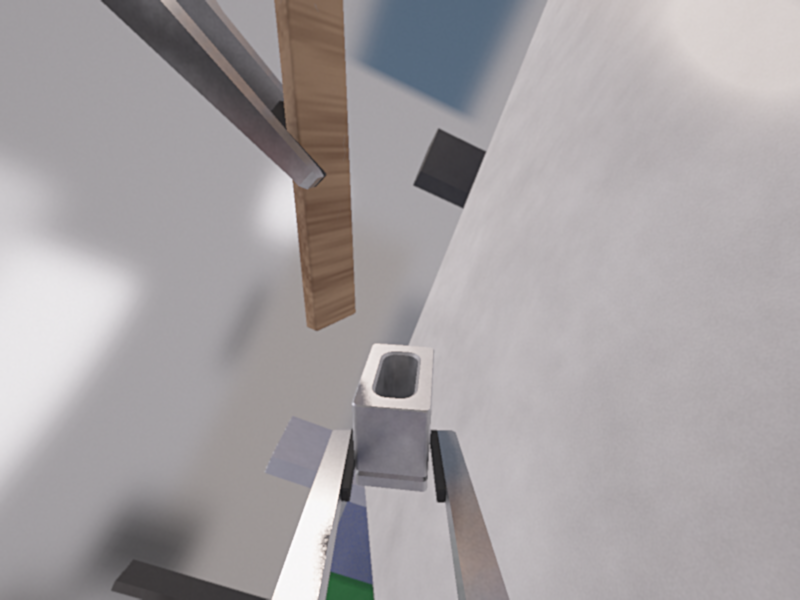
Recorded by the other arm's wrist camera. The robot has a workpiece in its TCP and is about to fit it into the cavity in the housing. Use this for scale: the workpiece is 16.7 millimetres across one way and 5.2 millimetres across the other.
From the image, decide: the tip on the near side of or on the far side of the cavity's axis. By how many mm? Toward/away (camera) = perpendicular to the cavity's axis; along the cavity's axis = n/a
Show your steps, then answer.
Tip at (332, 320), cavity at (397, 372)
Gap along the axis ≈ 13.0 mm
Pushed straight in, it lands at (334, 356)
Its miss has a component of 19.1 px to the far side
Scale that way ≈ 1.76 px/mm
Offset = 19.1 / 1.76 = 10.9 mm
Answer: 10.9 mm to the far side
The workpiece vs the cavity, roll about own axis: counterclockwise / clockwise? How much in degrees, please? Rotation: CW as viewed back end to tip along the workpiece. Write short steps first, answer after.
Across its tip, its midline runs from (312, 329) to (350, 311)
Matched to the cavity, that would run from (324, 332) to (339, 309)
So it's rolled about 31° clockwise
Answer: 31 deg clockwise
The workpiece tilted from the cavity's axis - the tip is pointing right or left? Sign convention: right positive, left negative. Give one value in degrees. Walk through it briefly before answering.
Tip at (332, 320)
50 mm back along its center line: (320, 144)
If it were straight, that would be at (320, 144)
The difference has a component of 0.2 px right
At about 3.97 px/mm, that's 0.2 / 3.97 = 0.1 mm
Its back end leans asin(0.1 / 50) = 0° that way
Answer: 0
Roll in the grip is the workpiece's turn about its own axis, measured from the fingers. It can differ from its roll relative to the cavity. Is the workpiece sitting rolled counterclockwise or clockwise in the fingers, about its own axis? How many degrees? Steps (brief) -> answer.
Across its tip, its midline runs from (312, 329) to (350, 311)
Square in the fingers, that would run from (324, 332) to (339, 309)
So it's rolled about 31° clockwise
Answer: 31 deg clockwise
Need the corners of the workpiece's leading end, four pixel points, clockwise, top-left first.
(307, 327), (345, 310), (355, 313), (317, 331)
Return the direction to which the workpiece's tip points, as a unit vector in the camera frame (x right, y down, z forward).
[-0.01, 0.92, 0.39]
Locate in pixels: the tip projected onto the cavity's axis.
(398, 334)
